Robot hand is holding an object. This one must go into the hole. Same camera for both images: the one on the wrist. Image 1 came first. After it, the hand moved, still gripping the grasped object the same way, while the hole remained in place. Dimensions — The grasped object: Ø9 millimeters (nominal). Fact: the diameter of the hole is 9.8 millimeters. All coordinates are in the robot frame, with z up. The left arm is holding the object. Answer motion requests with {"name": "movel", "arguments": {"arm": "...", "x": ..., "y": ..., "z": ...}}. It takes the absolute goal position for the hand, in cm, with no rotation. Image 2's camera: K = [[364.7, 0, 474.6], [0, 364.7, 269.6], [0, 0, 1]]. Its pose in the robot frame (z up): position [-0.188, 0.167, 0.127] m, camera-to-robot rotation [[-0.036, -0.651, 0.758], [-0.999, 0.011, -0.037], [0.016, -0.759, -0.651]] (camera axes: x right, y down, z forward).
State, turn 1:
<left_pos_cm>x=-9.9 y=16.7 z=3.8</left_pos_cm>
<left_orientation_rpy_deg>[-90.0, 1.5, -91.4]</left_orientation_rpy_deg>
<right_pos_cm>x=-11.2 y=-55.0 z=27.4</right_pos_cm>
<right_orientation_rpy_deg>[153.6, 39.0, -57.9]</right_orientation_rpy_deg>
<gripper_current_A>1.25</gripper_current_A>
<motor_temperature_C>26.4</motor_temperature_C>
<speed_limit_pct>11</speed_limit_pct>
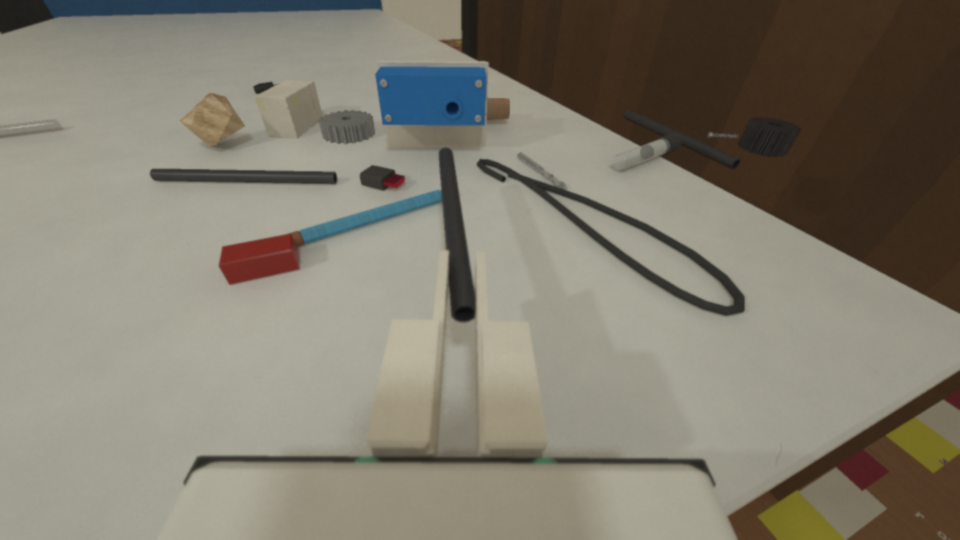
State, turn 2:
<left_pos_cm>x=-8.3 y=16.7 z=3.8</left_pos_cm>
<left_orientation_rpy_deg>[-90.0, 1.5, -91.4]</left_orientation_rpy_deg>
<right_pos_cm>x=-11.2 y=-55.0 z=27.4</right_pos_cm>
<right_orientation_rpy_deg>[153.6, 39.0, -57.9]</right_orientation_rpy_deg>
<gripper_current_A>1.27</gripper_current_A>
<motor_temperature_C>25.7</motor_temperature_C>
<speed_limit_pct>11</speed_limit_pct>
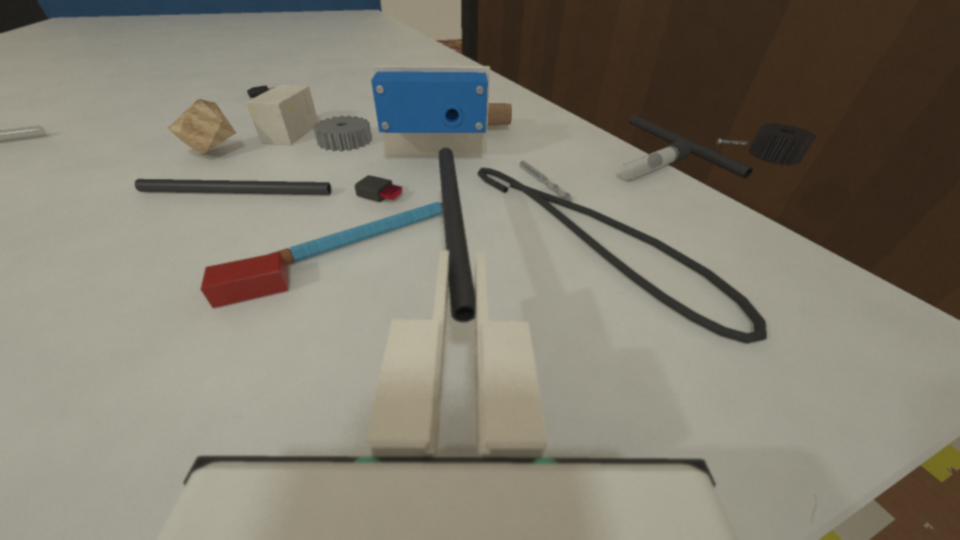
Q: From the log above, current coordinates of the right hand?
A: x=-11.2 y=-55.0 z=27.4

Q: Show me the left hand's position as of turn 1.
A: x=-9.9 y=16.7 z=3.8

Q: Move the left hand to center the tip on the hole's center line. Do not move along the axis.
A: {"name": "movel", "arguments": {"arm": "left", "x": -8.3, "y": 16.4, "z": 4.2}}
